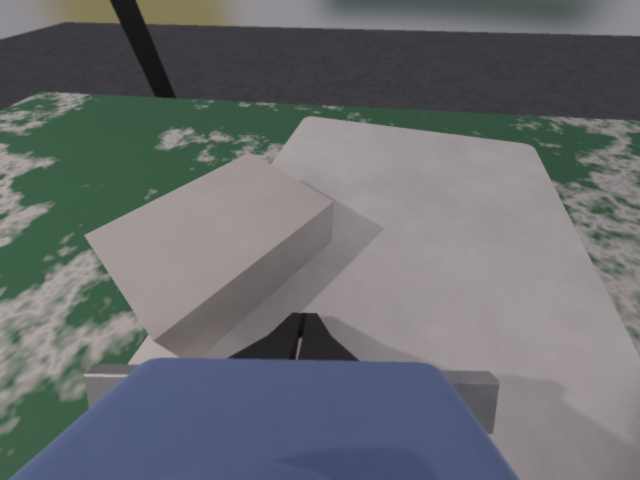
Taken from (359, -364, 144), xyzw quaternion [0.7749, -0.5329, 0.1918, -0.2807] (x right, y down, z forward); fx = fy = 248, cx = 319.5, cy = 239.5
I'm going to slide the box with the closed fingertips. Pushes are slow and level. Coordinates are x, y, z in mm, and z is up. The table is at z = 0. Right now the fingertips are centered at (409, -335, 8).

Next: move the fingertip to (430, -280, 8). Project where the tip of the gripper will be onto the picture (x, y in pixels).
(242, 259)

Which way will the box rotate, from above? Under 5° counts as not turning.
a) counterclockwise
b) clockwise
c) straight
c

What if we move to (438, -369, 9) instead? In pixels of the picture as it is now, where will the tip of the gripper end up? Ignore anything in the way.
(376, 291)

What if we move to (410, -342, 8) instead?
(317, 319)

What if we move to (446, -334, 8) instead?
(325, 264)
